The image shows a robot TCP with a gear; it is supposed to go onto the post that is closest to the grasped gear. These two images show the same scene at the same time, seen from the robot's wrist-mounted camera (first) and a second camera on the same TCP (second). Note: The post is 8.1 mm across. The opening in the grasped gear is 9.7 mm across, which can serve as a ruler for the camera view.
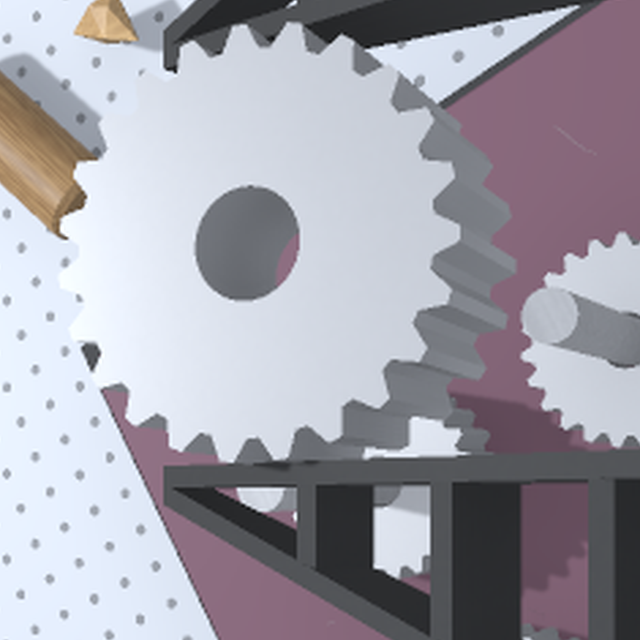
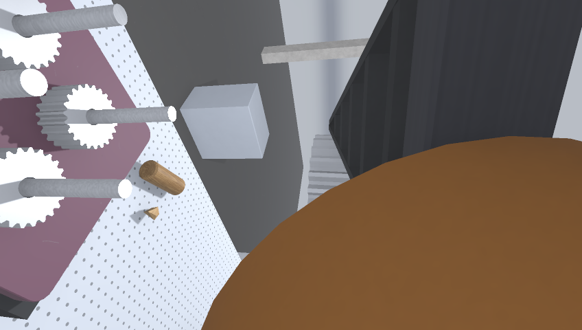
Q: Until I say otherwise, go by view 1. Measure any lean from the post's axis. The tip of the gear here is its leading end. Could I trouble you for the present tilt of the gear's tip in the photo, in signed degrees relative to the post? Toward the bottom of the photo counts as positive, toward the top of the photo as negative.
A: +2°
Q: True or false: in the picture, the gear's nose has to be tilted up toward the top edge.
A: True
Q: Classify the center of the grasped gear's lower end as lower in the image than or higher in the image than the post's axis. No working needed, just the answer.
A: lower
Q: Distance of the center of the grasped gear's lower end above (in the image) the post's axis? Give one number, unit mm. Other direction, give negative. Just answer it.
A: -2.8
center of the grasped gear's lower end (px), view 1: (323, 274)
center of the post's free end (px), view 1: (549, 315)
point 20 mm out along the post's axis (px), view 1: (509, 302)
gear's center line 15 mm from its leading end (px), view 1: (259, 248)
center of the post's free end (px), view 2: (125, 188)
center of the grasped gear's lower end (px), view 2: (314, 184)
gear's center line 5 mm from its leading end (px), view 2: (328, 185)
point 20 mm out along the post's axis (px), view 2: (167, 189)
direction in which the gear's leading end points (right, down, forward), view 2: [-0.98, -0.04, 0.22]
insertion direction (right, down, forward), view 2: [-0.98, 0.00, 0.20]
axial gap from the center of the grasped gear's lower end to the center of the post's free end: 81.0 mm
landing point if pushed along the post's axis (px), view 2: (123, 182)
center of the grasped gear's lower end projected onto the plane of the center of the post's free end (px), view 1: (548, 336)
